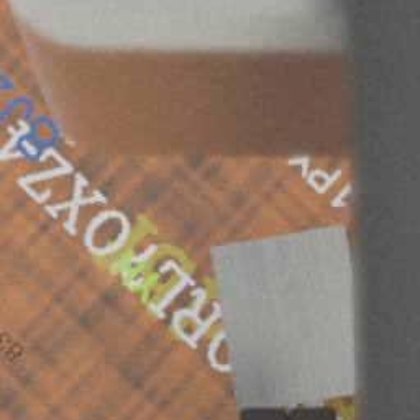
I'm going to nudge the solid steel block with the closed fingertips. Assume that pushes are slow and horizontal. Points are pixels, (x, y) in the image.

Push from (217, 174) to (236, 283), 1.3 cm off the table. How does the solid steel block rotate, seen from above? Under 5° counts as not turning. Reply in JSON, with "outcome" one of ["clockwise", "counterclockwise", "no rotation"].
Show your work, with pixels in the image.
In the image, it goes mostly down.
The center of mass is at (288, 317).
The push's line passes left of the center of mass.
Pushing down, left of the center of mass, turns it counterclockwise.
Answer: {"outcome": "counterclockwise"}
